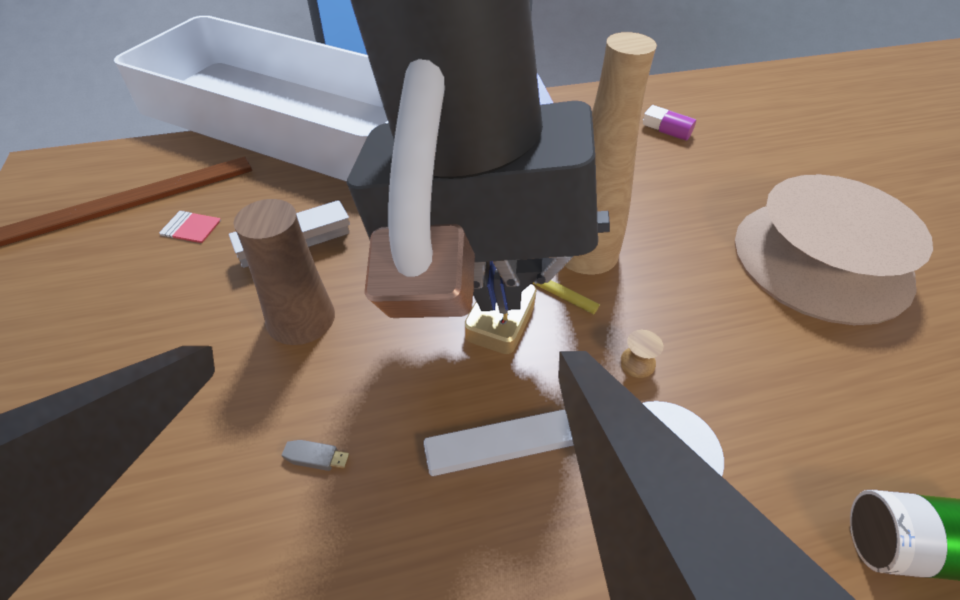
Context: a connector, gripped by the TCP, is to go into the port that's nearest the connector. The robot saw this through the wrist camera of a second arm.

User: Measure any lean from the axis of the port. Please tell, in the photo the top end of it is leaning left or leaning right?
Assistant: left
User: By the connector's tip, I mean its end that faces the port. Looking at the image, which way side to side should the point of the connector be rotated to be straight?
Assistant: Left
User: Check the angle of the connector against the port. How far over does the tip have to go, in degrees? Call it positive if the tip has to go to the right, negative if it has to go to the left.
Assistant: -11°
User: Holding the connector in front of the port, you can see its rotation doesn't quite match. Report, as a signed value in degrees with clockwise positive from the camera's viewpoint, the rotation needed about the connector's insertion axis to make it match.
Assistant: +17 degrees
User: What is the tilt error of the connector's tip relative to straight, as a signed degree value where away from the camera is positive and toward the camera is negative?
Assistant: -3°
